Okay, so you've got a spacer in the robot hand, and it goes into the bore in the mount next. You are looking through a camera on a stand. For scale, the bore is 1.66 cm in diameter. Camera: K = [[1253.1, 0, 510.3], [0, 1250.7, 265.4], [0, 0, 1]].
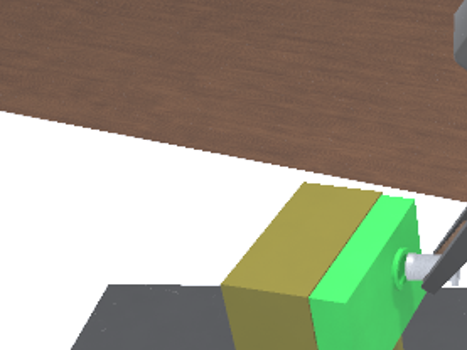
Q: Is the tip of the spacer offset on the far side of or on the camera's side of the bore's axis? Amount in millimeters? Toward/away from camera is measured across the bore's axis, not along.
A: Can't tell exactly from this view: somewhere between 4 mm to the camera's side and 7 mm to the far side. I'd look again from closer, or from another side.
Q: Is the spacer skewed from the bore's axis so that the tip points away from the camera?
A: no
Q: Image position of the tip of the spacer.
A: (408, 266)
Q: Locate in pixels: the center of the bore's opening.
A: (404, 269)
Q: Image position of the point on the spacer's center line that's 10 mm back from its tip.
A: (426, 267)
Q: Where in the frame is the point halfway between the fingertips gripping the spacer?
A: (431, 275)
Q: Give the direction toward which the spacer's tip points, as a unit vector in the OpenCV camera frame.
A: [-0.99, -0.05, 0.14]
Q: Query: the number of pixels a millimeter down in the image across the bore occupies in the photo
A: 1.9
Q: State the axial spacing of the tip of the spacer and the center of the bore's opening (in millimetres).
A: 1
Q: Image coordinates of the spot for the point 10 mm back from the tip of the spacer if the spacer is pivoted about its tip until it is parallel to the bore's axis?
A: (426, 269)
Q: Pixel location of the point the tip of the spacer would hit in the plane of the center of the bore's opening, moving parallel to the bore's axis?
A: (406, 266)
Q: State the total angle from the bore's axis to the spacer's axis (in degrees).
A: 9
